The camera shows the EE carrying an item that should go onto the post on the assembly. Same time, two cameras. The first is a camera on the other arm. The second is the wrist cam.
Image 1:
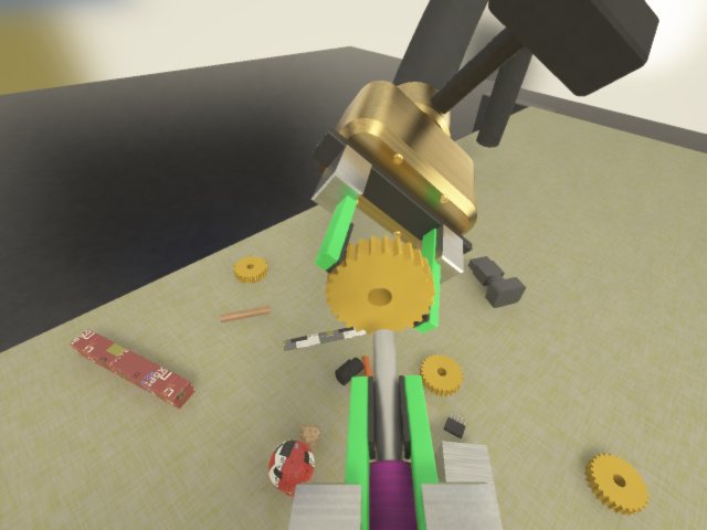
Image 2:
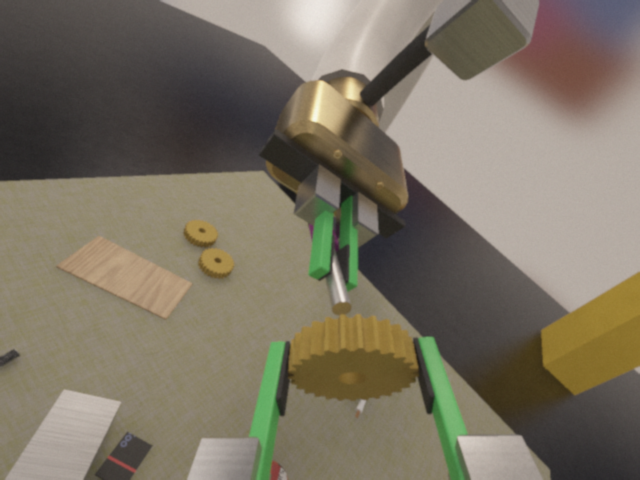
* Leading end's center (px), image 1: [379, 297]
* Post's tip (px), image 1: [384, 335]
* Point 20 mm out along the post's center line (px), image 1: [382, 293]
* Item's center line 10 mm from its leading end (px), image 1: [379, 282]
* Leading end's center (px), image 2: [351, 347]
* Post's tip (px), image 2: [341, 308]
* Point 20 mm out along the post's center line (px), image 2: [351, 346]
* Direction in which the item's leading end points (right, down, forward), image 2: [0.01, -0.71, 0.71]
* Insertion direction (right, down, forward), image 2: [-0.14, -0.56, 0.82]
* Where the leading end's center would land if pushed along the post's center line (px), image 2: [341, 311]
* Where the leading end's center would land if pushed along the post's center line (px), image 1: [381, 337]

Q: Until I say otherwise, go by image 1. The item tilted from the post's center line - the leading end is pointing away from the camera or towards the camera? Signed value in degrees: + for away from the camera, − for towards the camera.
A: -14

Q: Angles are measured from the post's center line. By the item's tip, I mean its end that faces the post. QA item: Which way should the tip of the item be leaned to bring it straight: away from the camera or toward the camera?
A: The tip should be leaned 14° away from the camera.

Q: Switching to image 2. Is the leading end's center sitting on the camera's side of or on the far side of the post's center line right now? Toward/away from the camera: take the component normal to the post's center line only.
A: Far side
